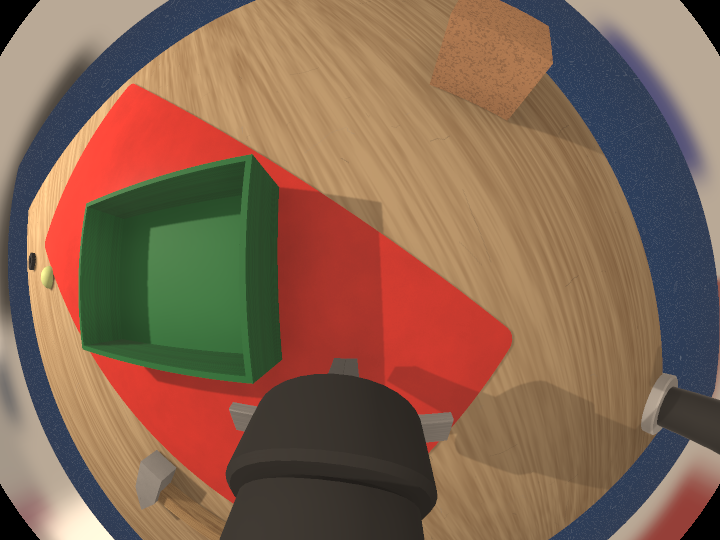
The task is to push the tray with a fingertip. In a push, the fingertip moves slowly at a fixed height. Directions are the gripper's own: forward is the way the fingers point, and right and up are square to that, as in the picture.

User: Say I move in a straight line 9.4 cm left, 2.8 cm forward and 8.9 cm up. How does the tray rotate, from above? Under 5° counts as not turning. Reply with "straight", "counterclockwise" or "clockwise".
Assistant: counterclockwise

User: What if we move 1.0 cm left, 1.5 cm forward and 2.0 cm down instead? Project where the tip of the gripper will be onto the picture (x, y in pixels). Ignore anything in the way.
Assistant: (333, 377)

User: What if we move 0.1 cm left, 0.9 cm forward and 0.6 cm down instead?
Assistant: (346, 366)
